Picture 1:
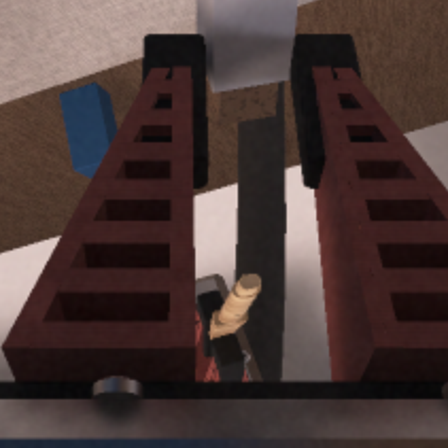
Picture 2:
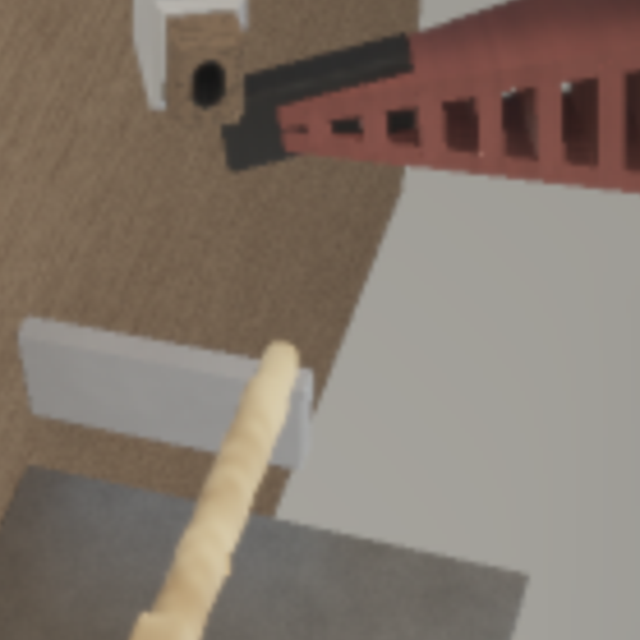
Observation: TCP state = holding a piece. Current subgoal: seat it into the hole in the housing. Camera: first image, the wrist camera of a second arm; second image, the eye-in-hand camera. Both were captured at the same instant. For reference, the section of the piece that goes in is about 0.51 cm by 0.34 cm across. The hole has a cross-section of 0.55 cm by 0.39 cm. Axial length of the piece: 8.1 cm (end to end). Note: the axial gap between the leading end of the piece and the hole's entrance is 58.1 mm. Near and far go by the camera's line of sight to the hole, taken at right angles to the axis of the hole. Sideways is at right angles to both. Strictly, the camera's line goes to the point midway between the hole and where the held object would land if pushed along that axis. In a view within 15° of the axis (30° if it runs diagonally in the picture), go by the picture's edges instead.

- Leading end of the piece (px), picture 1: (250, 281)
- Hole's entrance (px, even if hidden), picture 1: (240, 105)
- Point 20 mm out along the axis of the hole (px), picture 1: (237, 177)
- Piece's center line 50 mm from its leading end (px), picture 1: (229, 317)
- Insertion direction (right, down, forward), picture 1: [-0.02, -0.74, -0.67]
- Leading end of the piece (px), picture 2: (280, 364)
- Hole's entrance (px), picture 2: (208, 85)
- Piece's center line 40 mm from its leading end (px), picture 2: (181, 609)
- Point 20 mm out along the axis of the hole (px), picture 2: (230, 157)
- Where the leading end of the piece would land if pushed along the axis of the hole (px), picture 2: (207, 118)
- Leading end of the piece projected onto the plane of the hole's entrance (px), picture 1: (262, 101)

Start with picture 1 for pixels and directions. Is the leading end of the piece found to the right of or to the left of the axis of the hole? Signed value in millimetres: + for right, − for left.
3.8

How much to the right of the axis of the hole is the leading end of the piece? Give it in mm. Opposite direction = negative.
3.8

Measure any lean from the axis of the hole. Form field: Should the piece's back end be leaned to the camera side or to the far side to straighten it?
The back end should be leaned 20° to the camera side.

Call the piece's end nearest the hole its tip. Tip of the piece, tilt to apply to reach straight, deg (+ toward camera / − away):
-20°

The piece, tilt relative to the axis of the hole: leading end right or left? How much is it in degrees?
Right, 6°

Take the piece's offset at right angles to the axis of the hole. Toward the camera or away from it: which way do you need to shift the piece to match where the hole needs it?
Toward

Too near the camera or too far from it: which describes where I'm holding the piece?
Too far from it.
